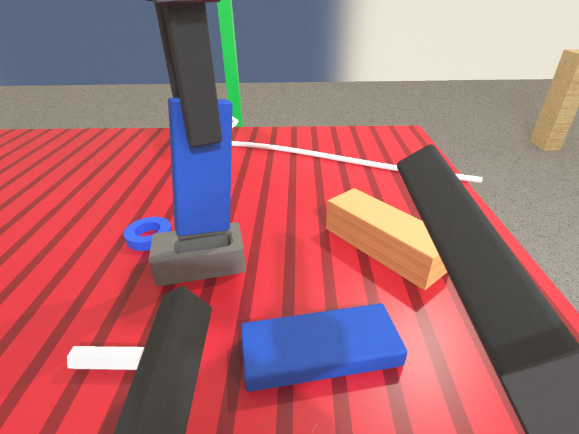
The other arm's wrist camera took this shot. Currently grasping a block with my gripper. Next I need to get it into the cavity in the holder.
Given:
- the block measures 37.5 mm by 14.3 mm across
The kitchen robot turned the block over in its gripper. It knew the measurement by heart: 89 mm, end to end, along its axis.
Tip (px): (202, 229)
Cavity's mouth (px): (202, 241)
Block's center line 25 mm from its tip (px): (202, 197)
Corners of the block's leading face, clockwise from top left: (175, 228), (224, 222), (229, 230), (178, 236)
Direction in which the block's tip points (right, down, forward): [-0.09, 0.91, 0.41]
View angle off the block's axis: 63°
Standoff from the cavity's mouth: 14 mm
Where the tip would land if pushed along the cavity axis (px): (205, 244)
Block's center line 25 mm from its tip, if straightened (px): (197, 199)

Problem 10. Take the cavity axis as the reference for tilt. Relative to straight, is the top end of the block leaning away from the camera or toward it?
It leans 7 degrees away from the camera.

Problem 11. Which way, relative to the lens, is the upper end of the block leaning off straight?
Away from the lens

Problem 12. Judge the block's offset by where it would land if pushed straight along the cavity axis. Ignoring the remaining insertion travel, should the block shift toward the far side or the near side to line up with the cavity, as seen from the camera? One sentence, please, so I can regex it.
It should shift toward the far side.

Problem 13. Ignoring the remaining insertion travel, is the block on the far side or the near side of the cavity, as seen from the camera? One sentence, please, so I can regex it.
It is on the near side.

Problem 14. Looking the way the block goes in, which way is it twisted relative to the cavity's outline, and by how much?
Counterclockwise, 13°

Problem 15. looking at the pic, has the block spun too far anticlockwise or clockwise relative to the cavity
anticlockwise

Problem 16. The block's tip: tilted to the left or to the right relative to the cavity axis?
Left

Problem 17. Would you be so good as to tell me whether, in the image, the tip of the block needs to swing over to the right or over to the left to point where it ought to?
It needs to swing 8° over to the right.

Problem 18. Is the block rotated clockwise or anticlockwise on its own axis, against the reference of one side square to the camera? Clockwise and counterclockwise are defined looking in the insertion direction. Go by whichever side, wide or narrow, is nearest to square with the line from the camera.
Anticlockwise
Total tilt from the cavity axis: 11°
